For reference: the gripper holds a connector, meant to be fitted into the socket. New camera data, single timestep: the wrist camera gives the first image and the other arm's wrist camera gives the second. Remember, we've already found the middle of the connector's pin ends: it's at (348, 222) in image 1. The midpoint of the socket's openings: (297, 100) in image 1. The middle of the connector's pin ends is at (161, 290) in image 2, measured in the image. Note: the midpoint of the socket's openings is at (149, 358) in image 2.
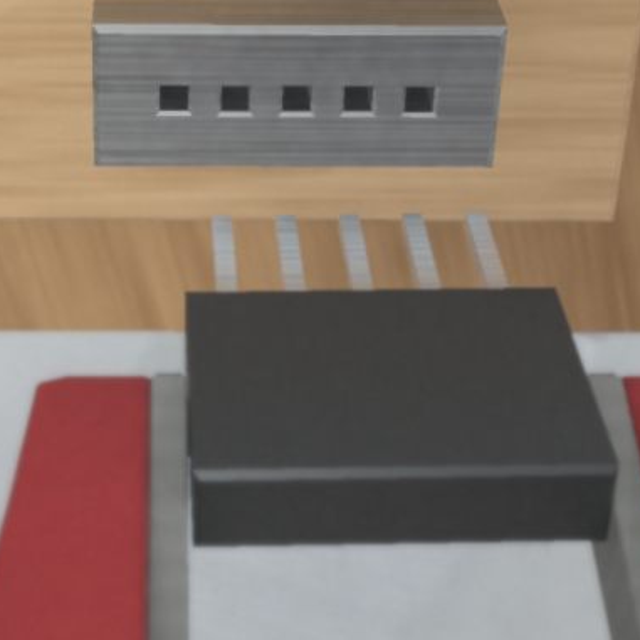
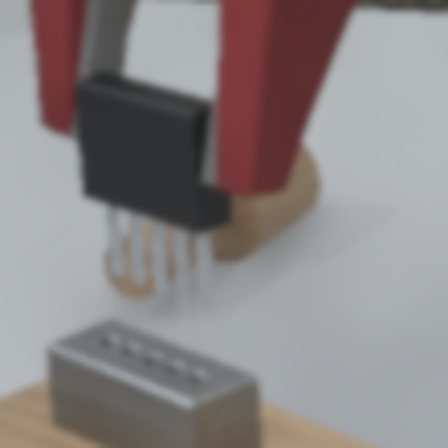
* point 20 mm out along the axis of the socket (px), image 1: (326, 312)
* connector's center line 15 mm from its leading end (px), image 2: (152, 156)
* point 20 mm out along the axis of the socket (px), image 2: (136, 182)
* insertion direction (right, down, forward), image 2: [0.13, 0.90, 0.42]
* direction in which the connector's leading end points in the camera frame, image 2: [0.13, 0.91, 0.40]
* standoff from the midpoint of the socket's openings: 5.6 mm
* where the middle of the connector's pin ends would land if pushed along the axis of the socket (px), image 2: (165, 338)
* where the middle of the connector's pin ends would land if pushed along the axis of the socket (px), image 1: (339, 168)
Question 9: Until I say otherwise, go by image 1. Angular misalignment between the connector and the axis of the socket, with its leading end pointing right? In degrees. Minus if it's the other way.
-1
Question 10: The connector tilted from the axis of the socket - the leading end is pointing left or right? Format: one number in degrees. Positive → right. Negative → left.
-1
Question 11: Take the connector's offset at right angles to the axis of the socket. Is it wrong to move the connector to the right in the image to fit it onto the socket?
Yes
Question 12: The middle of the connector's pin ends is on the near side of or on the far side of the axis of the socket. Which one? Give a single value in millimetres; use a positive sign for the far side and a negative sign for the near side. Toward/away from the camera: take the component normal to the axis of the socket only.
+4.9
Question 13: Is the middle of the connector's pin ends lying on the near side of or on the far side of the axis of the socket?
far side
